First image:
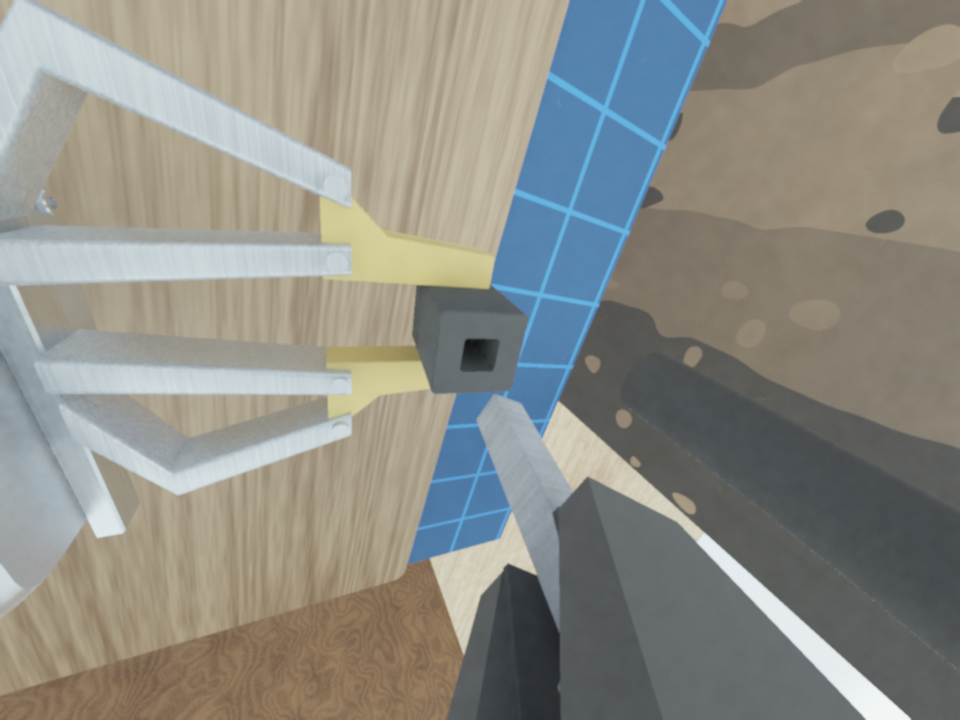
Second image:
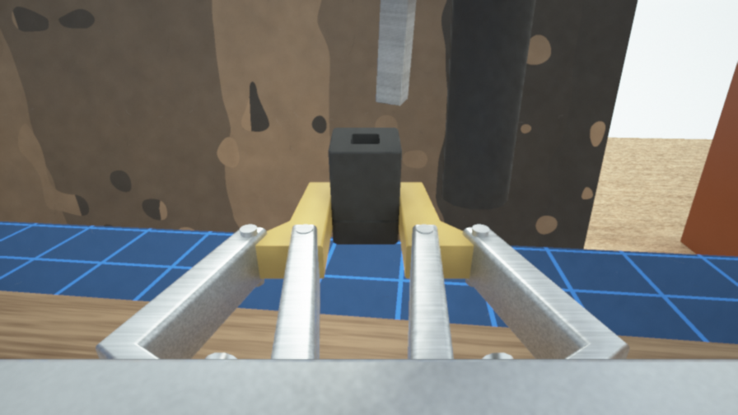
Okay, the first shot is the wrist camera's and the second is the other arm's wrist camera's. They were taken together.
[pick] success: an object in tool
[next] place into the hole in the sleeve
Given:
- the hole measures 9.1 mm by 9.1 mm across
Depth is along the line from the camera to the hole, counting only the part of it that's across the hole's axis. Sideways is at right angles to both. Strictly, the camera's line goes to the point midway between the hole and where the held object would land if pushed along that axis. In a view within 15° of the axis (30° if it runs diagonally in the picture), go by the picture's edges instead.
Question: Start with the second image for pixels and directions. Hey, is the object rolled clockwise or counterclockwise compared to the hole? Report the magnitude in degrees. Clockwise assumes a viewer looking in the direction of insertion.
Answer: 21° clockwise
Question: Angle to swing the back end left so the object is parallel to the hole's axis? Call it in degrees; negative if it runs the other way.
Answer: 2
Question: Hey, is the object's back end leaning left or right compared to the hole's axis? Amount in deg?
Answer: 2° right
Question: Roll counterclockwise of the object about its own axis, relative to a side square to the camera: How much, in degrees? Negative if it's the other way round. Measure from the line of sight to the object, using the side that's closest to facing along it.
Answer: -18
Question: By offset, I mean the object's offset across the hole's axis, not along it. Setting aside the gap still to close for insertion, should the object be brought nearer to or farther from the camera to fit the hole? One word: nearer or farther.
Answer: nearer
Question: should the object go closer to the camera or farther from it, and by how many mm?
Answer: closer to the camera, 2 mm
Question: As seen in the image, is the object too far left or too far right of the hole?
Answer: Too far right
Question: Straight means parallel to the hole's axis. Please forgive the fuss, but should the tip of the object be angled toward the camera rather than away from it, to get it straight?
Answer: Yes
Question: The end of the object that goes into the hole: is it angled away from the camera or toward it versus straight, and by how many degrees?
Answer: Away from the camera, 2°
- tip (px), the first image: [498, 411]
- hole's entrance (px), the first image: [479, 355]
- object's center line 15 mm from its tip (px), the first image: [522, 460]
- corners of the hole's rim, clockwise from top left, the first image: [464, 338], [500, 339], [493, 371], [459, 371]
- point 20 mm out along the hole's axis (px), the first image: [511, 402]
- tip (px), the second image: [391, 100]
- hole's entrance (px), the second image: [365, 138]
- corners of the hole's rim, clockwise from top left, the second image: [351, 133], [379, 133], [379, 144], [350, 144]
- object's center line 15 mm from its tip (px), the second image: [395, 49]
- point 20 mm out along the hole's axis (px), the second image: [365, 74]
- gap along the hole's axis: 12 mm
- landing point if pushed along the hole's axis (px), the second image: [390, 136]
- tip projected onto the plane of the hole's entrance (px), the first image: [482, 384]
